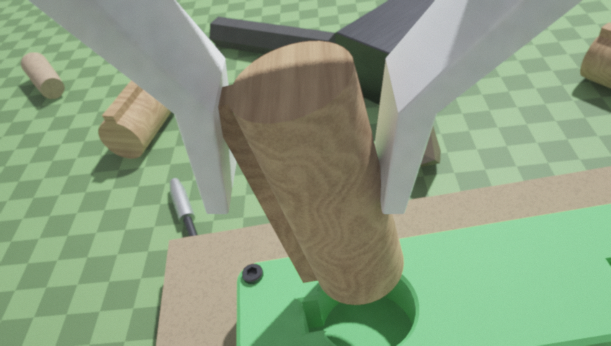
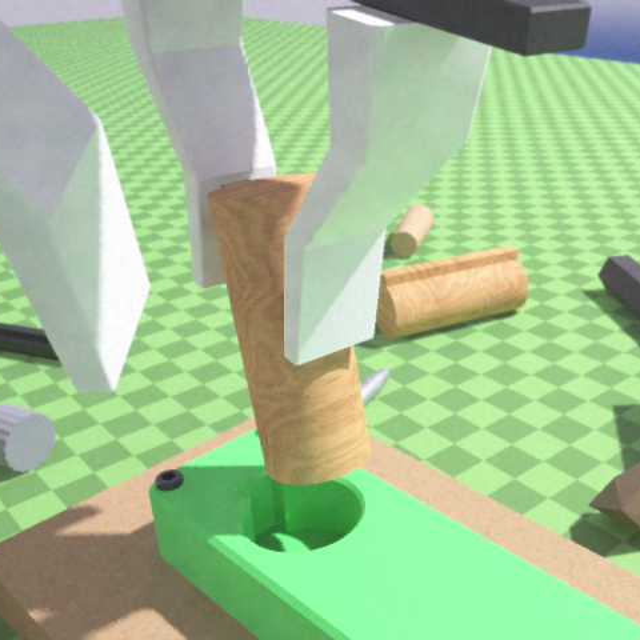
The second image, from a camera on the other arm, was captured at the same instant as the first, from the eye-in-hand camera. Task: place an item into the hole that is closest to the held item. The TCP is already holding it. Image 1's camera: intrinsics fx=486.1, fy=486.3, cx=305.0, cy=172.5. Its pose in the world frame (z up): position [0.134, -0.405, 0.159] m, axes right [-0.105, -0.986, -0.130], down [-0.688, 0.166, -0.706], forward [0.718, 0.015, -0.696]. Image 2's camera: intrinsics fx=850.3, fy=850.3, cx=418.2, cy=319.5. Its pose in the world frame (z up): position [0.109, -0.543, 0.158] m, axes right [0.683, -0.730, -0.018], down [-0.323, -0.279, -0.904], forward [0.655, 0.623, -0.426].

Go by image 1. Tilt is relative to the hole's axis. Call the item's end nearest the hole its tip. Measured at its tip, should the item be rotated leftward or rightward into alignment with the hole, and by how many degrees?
Leftward, 8.8°
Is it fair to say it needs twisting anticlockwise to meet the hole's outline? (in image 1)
Yes
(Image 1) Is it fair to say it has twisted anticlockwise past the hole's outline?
No
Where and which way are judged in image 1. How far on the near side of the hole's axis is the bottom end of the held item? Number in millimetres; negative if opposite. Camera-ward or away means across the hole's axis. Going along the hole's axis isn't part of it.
-6.2
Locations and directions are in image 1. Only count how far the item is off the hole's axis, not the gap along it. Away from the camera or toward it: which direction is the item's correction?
Toward the camera.
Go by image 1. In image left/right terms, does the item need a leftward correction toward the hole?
No
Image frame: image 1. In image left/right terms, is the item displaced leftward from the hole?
Yes
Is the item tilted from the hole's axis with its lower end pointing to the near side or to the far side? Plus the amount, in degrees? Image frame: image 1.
Far side, 1.0°
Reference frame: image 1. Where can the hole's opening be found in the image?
(365, 305)
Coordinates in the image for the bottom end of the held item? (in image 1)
(359, 264)
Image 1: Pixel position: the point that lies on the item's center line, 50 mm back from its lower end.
(308, 130)
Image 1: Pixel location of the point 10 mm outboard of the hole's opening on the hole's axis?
(363, 285)
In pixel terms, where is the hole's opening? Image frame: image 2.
(300, 509)
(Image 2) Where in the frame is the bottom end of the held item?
(318, 457)
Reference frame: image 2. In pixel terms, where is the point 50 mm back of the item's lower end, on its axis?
(278, 246)
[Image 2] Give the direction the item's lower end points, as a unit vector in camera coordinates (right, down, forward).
[0.13, 0.94, 0.32]
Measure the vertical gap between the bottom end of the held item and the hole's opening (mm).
11.2 mm
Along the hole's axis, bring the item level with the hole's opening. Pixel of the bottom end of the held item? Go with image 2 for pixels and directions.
(321, 496)
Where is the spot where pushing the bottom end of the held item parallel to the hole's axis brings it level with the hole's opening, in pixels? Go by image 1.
(361, 286)
